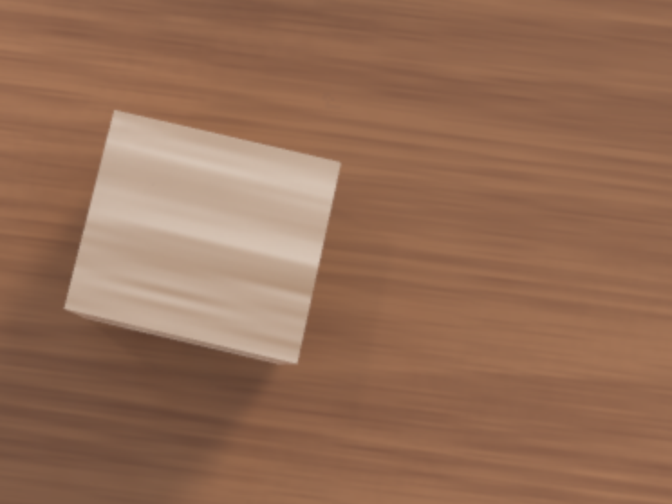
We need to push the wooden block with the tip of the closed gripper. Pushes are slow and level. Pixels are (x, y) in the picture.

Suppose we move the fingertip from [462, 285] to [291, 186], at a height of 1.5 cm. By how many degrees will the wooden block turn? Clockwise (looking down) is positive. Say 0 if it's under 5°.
-41
